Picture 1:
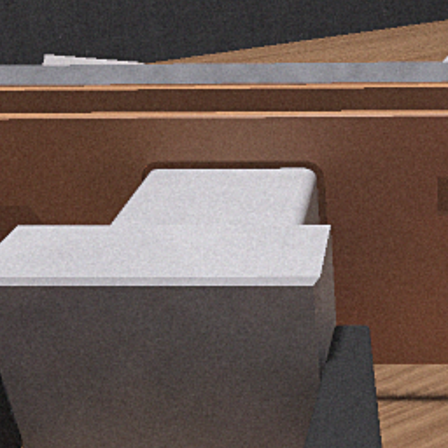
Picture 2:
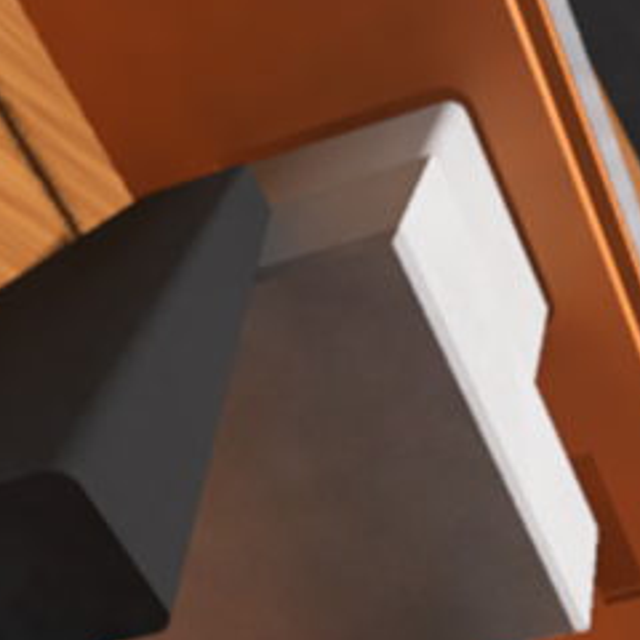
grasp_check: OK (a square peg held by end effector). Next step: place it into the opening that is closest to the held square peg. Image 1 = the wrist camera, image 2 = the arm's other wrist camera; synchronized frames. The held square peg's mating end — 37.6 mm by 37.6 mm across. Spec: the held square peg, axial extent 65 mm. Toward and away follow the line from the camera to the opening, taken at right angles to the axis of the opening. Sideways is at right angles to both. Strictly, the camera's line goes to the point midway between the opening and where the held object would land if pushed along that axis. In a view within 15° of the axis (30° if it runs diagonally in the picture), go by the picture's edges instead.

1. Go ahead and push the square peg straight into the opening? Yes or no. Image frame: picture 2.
Yes. It's lined up and straight, so slide it straight in.
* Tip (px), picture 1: (240, 245)
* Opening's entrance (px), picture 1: (240, 244)
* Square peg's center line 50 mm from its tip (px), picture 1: (189, 368)
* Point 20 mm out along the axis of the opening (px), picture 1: (223, 285)
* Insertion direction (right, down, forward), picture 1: [0.02, -0.51, 0.86]
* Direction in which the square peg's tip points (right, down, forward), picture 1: [0.02, -0.52, 0.86]
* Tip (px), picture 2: (392, 248)
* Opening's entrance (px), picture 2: (389, 244)
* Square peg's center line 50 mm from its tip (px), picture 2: (307, 435)
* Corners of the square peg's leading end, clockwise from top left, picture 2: (223, 172), (459, 97), (550, 319), (333, 379)
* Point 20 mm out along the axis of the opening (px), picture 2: (362, 306)
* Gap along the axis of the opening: 1 mm
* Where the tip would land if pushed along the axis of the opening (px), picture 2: (393, 244)
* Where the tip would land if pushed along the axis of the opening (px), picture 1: (241, 242)
